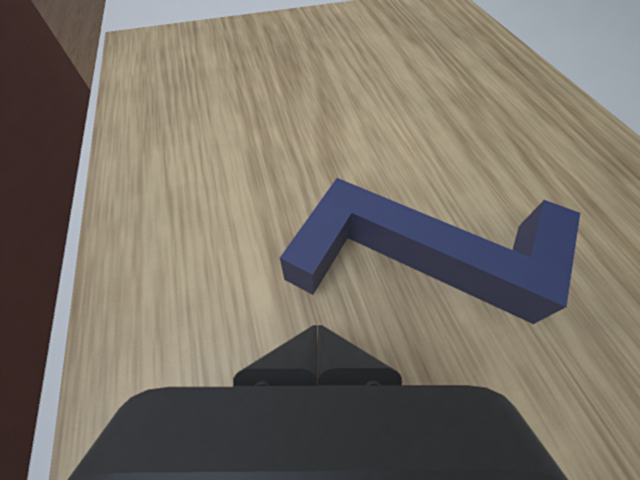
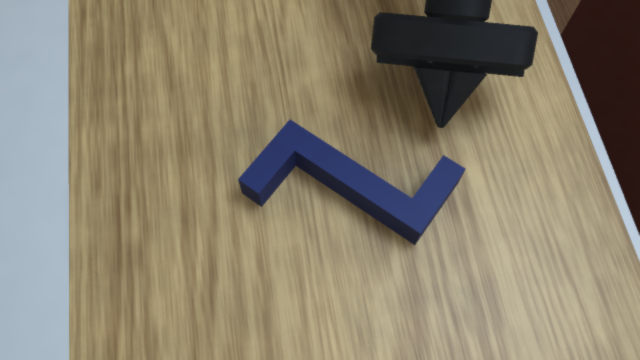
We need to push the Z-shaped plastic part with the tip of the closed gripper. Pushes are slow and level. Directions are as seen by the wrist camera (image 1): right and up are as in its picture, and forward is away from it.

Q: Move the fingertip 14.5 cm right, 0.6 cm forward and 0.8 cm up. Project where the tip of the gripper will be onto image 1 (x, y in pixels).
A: [609, 314]

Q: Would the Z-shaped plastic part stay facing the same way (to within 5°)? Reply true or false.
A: true
